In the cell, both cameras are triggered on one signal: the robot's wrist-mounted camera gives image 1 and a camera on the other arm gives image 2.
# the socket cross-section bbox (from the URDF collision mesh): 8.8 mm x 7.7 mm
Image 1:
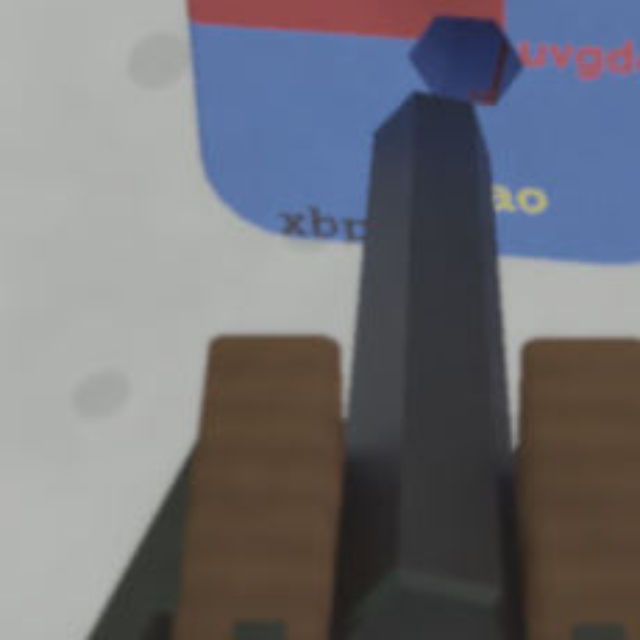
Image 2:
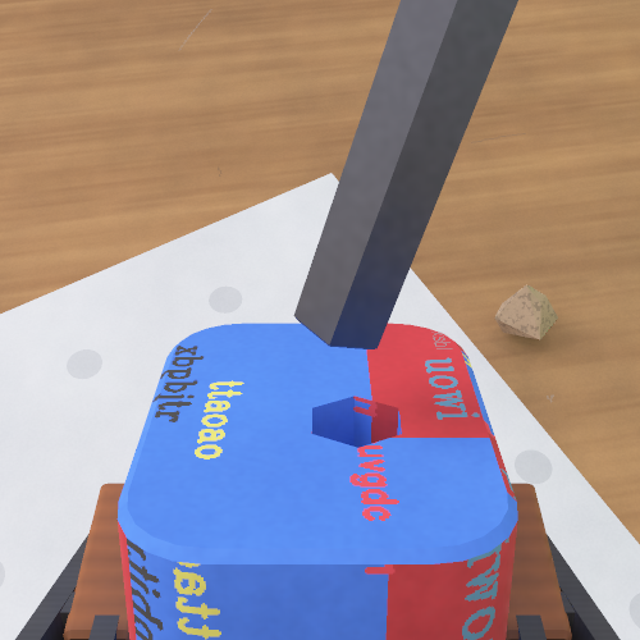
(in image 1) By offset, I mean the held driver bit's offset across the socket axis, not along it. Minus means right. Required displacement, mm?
-0.8 mm

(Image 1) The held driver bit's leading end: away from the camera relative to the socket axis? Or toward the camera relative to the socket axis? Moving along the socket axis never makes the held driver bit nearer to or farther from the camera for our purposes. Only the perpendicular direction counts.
away

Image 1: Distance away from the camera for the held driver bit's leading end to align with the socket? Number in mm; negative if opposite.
-1.8

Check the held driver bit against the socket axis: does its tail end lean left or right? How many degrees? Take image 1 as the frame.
right, 5°

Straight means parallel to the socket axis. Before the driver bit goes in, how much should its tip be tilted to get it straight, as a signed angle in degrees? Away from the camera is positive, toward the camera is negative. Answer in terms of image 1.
-18°

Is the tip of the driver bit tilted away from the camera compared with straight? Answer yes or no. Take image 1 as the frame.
yes

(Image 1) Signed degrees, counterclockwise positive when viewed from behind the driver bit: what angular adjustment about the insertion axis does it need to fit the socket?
+13

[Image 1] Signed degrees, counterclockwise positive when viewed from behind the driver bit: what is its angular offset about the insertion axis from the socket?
-13
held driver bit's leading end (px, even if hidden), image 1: [432, 143]
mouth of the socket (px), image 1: [465, 60]
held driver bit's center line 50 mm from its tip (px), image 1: [429, 484]
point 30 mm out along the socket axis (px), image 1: [395, 324]
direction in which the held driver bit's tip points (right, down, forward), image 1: [0.01, -0.22, 0.97]
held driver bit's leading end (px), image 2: [339, 324]
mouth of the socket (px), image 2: [356, 420]
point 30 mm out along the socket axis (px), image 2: [363, 66]
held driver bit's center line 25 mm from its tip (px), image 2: [445, 40]
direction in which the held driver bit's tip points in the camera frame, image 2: [-0.29, 0.81, 0.51]
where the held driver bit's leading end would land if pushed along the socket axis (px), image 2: [338, 413]
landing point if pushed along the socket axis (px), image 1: [450, 77]

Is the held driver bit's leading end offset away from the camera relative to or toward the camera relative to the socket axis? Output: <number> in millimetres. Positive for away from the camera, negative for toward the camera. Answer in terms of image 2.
1.1
